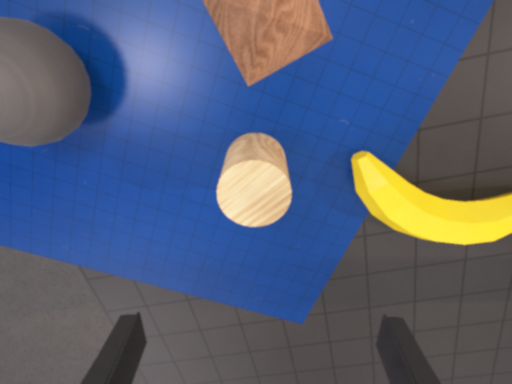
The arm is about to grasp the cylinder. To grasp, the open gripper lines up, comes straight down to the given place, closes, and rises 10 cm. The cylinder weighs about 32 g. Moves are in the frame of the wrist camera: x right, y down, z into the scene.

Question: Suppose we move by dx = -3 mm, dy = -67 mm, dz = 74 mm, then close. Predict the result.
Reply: A finger catches its edge, and pushes it aside.

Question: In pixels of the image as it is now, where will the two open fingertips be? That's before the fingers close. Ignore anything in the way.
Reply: (186, 146) and (320, 146)

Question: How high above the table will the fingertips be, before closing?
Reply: 26 mm
